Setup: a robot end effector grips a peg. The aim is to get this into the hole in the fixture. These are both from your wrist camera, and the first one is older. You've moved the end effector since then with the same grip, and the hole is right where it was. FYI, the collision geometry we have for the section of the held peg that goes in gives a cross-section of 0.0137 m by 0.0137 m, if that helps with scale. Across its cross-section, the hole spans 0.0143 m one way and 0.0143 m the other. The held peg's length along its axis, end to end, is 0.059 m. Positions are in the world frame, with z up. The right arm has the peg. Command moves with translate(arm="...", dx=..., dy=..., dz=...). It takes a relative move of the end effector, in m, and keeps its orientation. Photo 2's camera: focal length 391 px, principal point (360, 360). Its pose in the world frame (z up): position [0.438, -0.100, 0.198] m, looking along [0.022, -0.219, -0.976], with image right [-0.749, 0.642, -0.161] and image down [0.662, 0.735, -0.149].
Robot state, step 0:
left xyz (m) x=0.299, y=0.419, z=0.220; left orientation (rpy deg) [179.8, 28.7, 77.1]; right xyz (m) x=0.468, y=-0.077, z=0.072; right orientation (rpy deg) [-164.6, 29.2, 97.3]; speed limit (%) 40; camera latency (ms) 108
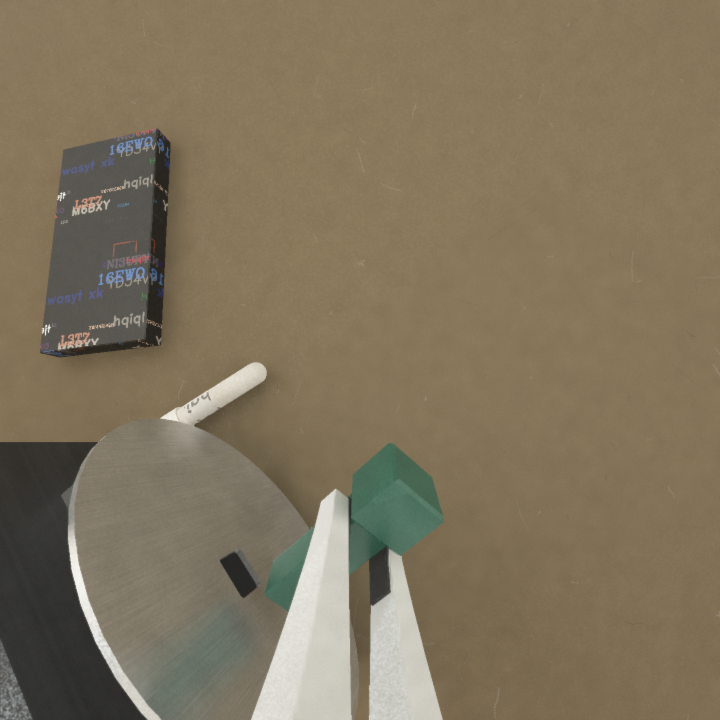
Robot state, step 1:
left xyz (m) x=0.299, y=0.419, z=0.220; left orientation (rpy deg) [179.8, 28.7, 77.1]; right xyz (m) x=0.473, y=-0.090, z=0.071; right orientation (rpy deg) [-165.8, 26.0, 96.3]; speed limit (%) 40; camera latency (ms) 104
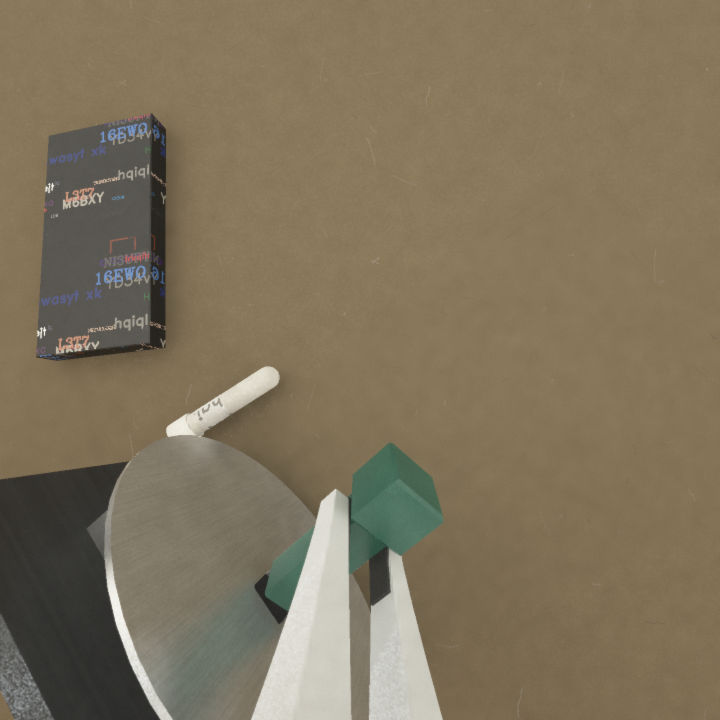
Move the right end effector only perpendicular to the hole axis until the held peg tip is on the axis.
translate(arm="right", dx=0.000, dy=0.000, dz=0.000)
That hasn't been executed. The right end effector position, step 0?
x=0.468, y=-0.077, z=0.072
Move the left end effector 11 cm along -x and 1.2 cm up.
translate(arm="left", dx=-0.110, dy=0.000, dz=0.012)
